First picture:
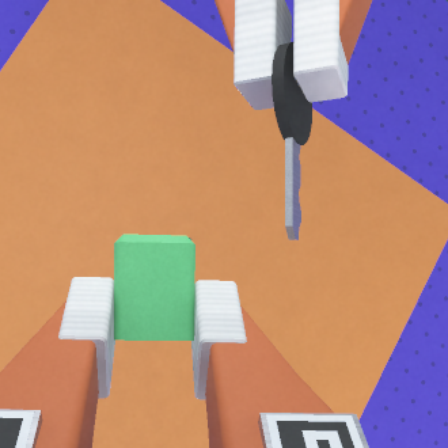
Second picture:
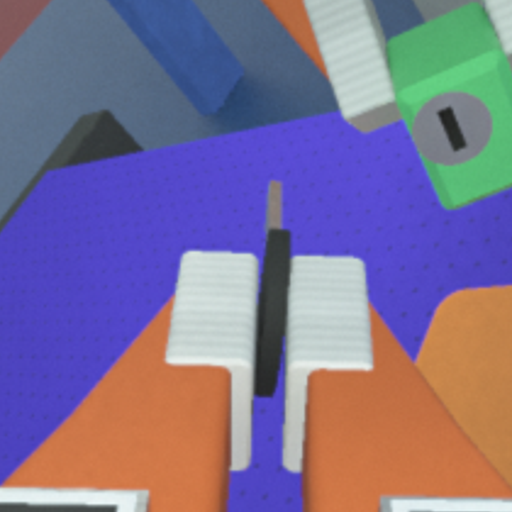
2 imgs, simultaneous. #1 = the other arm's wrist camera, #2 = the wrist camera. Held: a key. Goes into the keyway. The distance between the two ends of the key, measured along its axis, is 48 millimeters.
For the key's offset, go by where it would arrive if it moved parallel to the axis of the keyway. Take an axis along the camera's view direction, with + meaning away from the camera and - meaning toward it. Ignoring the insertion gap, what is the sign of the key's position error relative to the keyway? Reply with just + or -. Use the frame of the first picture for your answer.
+
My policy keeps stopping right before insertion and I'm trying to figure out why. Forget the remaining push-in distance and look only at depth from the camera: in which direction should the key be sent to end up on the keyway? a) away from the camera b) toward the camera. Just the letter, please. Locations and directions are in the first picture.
b
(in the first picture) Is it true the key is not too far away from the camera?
No
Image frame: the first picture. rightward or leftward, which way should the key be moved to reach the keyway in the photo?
leftward
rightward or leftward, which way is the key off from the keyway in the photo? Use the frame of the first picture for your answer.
rightward
